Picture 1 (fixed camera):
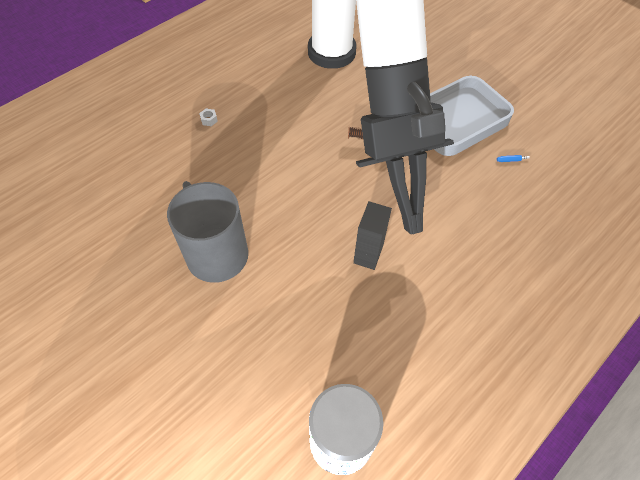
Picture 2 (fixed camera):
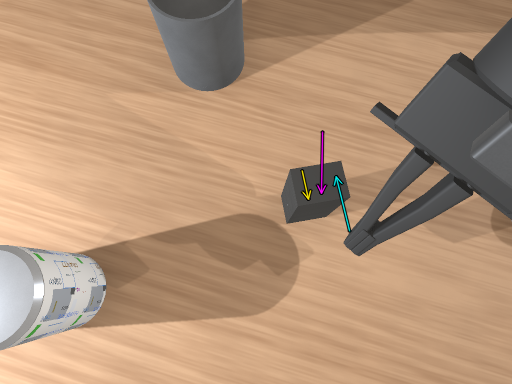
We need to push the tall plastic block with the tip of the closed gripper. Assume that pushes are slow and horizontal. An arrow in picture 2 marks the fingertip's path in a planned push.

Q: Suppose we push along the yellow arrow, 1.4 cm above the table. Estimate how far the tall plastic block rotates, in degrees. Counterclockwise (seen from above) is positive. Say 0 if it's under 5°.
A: -21
